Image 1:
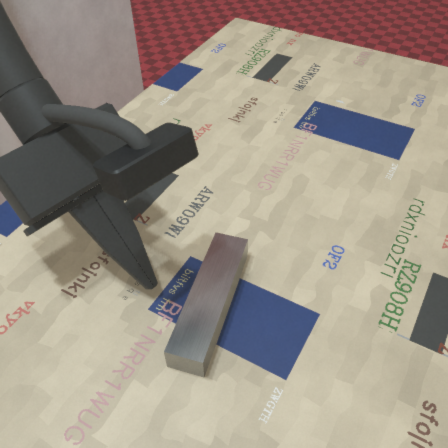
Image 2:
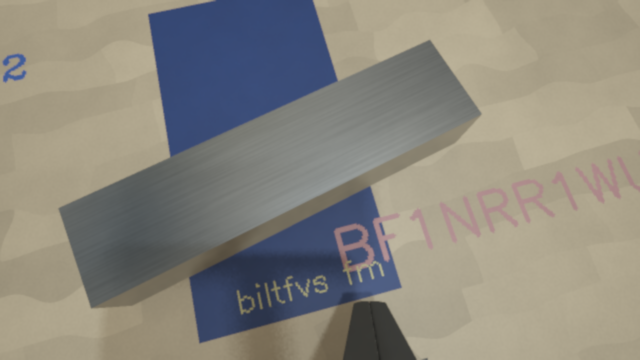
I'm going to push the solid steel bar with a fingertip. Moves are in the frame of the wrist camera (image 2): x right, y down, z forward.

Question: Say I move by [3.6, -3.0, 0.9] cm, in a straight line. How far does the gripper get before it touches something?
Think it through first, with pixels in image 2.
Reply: Path of the gripper's tip: [368, 309] to [472, 209]
Height above the table: 1.3 cm to 1.3 cm
Nothing is in the way.
Answer: All the way
